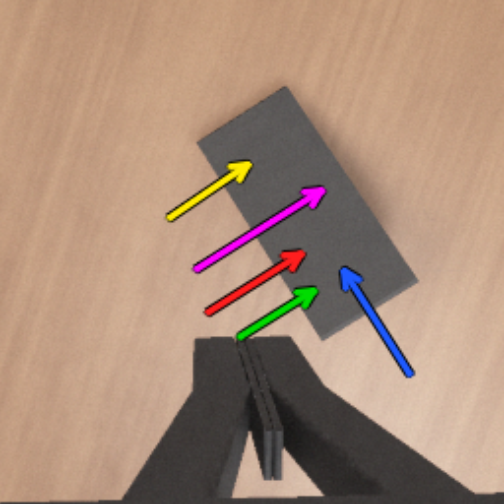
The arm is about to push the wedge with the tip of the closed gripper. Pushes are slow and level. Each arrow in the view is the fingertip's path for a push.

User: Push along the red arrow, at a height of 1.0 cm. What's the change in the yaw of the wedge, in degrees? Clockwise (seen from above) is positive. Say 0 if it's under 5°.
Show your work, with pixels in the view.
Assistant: The push goes from (208, 312) to (301, 254).
In the view, it goes mostly right.
The center of mass is at (315, 229).
The push's line passes below the center of mass.
Pushing right, below the center of mass, turns it counterclockwise.
Answer: -21
